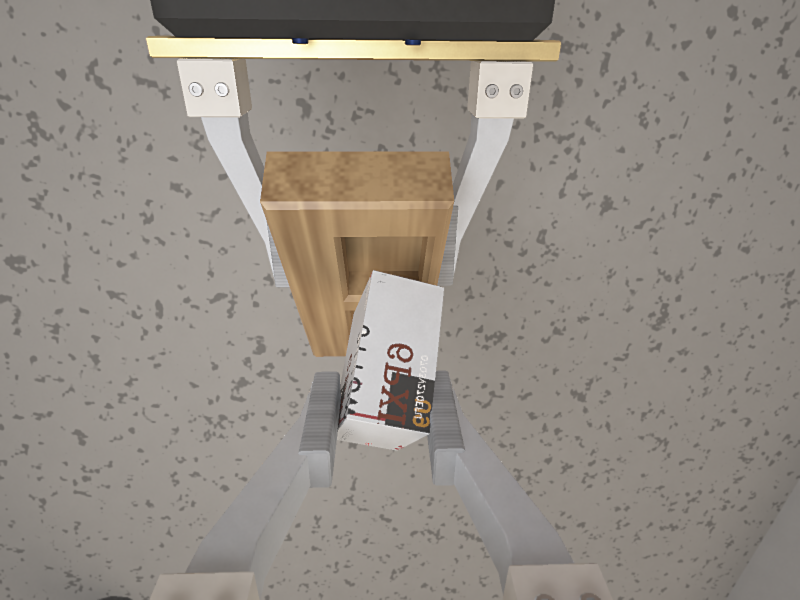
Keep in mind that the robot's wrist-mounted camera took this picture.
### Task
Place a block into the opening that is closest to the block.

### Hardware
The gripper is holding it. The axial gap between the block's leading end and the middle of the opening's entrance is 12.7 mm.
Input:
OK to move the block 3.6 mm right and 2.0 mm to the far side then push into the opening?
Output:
No. That move goes the wrong way. Swing the block's back end 9° right, pivoting on its leading end. Roll it 13° counterclockwise, as seen from its back end. Shift the block 3.6 mm left and 2.0 mm to the far side. Then slide it straight in.
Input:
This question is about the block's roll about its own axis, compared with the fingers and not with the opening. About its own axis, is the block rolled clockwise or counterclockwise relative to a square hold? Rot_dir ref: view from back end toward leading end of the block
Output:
Clockwise
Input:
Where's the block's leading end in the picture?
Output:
(395, 301)
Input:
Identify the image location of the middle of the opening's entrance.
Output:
(384, 272)
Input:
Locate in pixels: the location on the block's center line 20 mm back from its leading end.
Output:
(387, 356)
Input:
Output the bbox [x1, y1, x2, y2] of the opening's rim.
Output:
[340, 240, 428, 299]
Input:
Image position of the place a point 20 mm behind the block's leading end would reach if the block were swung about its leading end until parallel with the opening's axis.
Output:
(397, 356)
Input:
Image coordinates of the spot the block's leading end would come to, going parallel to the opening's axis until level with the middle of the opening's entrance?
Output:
(394, 269)
